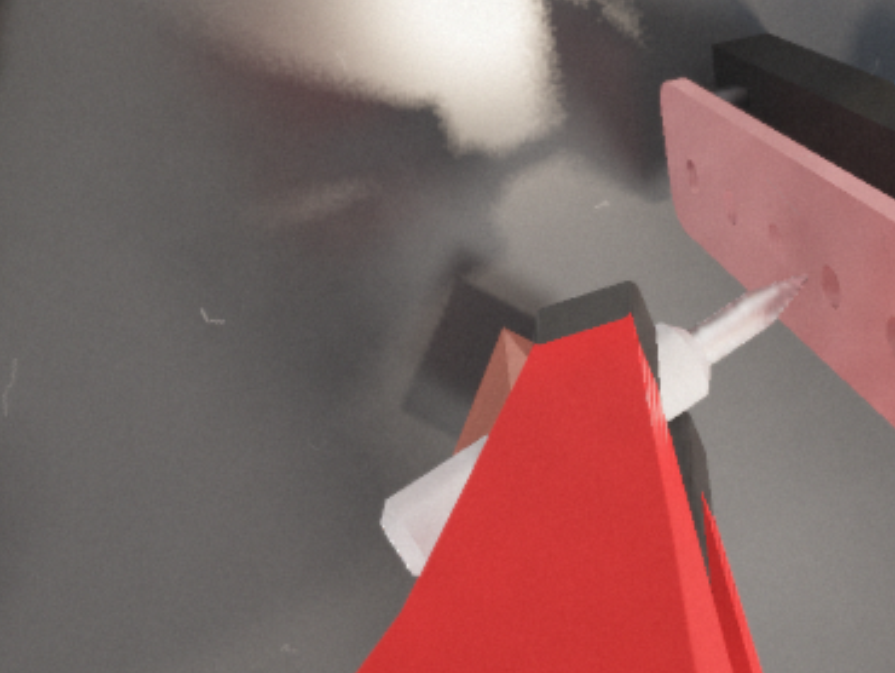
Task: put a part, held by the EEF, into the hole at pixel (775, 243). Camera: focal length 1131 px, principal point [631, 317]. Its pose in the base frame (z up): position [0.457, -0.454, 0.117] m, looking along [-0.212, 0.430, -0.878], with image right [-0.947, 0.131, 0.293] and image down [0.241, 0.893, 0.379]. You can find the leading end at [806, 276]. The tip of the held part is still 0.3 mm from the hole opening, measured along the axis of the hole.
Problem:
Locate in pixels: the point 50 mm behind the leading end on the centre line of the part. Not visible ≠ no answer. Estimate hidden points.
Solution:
[492, 485]

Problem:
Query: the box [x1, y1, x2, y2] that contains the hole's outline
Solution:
[767, 223, 784, 262]

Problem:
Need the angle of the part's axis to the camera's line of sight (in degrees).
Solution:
64.5°

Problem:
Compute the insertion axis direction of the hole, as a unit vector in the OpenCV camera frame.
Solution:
[0.95, -0.24, 0.21]

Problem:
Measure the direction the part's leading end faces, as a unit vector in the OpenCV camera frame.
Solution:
[0.81, -0.52, 0.29]

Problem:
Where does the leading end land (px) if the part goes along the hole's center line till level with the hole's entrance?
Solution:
[808, 276]

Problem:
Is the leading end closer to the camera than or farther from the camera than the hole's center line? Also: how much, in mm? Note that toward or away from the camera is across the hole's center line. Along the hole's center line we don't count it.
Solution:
Closer, 9 mm

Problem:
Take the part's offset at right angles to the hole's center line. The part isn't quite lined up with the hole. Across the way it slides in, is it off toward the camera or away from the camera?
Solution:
toward

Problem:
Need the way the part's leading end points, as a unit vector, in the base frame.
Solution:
[-0.95, -0.23, -0.22]

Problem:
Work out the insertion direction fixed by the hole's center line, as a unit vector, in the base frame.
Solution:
[-1.00, 0.00, 0.00]

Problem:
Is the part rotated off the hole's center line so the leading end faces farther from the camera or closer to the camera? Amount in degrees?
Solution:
Farther, 6.0°

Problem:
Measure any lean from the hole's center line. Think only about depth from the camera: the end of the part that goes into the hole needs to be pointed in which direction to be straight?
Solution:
Toward the camera

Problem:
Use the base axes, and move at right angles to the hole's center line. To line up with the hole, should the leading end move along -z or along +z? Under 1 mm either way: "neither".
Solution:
-z

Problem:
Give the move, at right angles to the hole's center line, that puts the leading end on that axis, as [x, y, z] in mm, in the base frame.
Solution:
[0.0, -1.1, -10.5]

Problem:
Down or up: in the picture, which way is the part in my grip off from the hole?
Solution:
down

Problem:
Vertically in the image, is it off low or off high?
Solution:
Low

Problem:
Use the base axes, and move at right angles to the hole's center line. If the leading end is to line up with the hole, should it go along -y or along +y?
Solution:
-y

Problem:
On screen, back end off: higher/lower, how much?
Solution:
Lower, 17.5°
